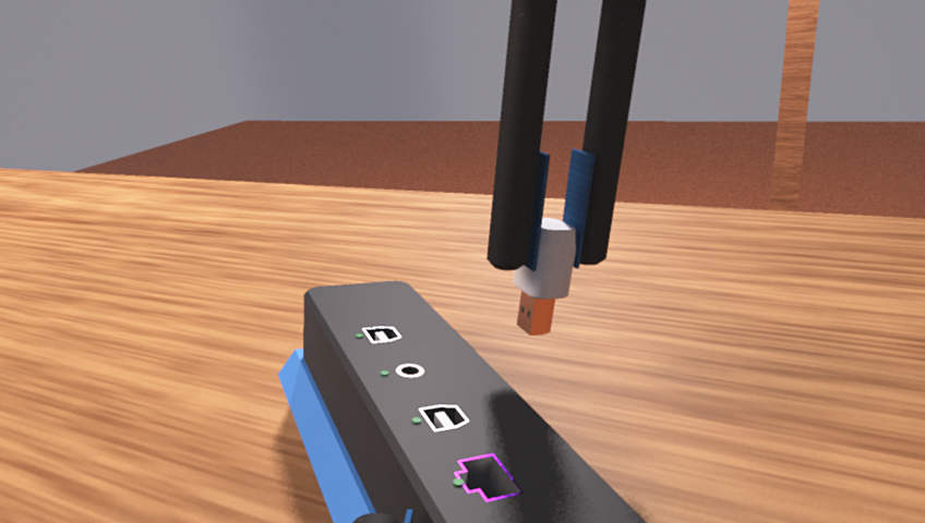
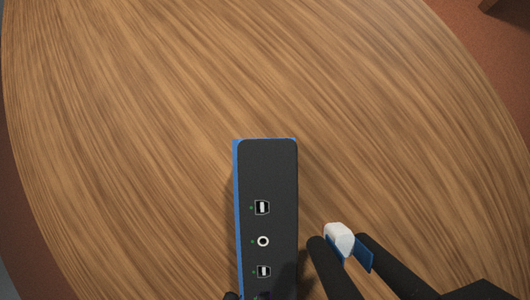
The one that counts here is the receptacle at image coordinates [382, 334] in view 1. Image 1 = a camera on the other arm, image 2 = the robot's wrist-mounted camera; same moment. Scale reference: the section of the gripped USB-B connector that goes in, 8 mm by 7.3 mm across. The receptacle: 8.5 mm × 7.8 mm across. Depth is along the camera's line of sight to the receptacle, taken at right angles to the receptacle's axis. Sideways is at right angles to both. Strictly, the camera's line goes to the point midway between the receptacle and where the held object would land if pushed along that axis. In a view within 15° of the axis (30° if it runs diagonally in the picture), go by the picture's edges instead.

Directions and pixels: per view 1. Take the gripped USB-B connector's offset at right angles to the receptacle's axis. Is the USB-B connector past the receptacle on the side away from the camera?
Yes
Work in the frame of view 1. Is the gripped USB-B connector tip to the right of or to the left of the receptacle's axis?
right
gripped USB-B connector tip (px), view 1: (534, 329)
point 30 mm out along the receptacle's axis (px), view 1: (387, 231)
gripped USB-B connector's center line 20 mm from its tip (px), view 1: (544, 263)
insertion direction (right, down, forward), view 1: [-0.08, 0.95, 0.31]
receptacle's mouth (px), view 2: (262, 207)
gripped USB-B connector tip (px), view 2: (327, 228)
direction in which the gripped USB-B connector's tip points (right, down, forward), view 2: [-0.04, 0.02, 1.00]
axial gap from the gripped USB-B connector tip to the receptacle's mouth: 3.3 mm
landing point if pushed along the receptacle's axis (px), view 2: (326, 226)
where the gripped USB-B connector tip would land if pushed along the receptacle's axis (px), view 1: (532, 340)
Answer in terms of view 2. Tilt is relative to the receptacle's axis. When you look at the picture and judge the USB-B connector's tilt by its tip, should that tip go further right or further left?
The tip should go further right.
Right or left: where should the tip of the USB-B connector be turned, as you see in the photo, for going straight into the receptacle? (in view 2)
right
